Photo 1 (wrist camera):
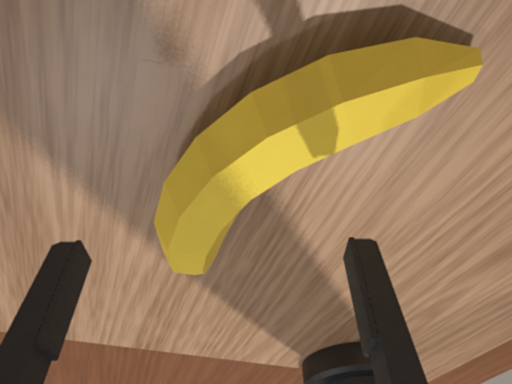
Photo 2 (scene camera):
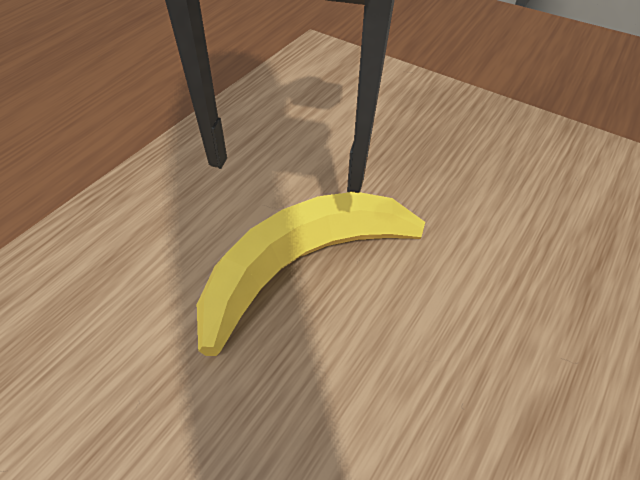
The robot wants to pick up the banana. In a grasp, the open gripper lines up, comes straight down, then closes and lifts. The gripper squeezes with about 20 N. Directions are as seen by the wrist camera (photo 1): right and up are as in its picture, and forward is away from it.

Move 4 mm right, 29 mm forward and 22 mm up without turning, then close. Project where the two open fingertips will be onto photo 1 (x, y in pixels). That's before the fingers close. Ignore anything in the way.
[134, 175] and [336, 173]

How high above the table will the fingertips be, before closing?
22 mm

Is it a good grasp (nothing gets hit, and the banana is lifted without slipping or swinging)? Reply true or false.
false

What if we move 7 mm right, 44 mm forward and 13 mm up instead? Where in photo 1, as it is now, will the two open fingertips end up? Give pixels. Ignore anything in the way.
[155, 200] and [338, 199]

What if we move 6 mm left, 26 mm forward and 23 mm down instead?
[104, 304] and [311, 301]

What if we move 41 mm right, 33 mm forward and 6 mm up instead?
[239, 219] and [435, 217]

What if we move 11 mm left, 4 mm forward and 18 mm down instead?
[54, 310] and [304, 307]
